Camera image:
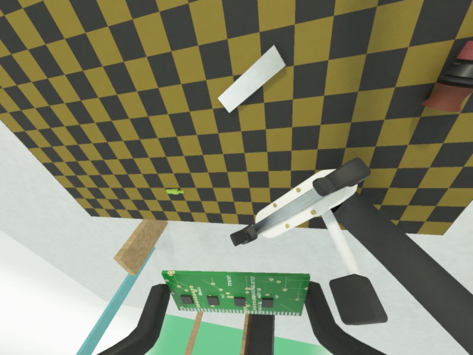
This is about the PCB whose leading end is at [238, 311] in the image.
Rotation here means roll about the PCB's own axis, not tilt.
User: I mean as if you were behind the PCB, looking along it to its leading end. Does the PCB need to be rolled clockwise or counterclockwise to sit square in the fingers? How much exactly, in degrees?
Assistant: counterclockwise, 4.8 degrees

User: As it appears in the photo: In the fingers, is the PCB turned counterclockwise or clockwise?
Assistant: clockwise

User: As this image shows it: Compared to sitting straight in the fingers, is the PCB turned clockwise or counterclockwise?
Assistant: clockwise
